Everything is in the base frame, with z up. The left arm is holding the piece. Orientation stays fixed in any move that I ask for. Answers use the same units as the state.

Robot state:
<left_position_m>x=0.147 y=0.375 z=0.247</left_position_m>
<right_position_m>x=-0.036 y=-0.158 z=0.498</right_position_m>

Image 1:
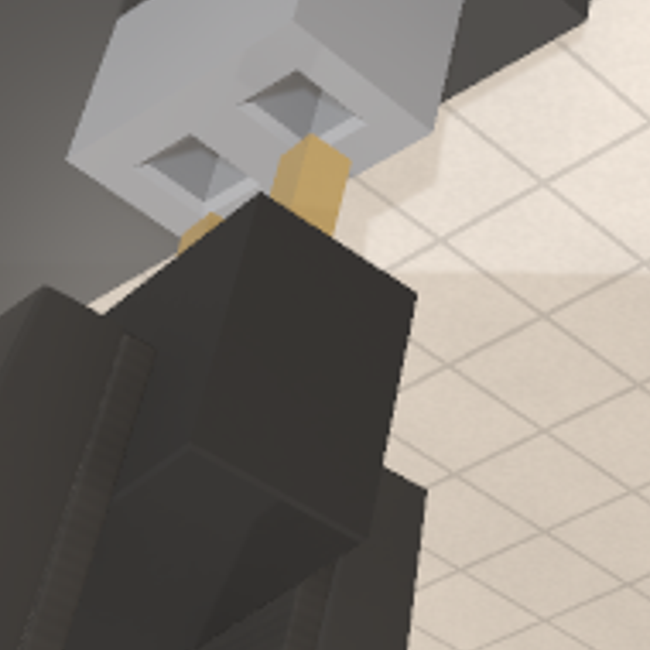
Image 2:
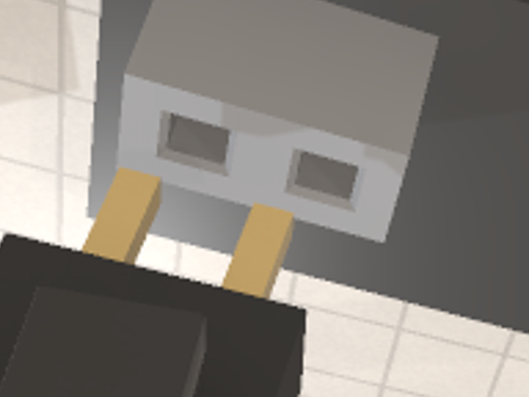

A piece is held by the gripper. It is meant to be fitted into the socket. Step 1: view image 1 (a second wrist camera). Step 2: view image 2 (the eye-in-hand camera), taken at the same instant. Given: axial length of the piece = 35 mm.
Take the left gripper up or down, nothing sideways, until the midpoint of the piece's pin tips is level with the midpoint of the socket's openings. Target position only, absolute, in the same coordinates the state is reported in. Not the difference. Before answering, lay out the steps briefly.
Now at x=0.147 y=0.375 z=0.247
Move by x=0.000 y=0.000 z=-0.007
x: 0.147 + 0.000 = 0.147
y: 0.375 + 0.000 = 0.375
z: 0.247 - 0.007 = 0.240
Answer: x=0.147 y=0.375 z=0.240

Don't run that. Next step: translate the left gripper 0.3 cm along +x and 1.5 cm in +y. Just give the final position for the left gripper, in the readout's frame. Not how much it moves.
x=0.150 y=0.390 z=0.247
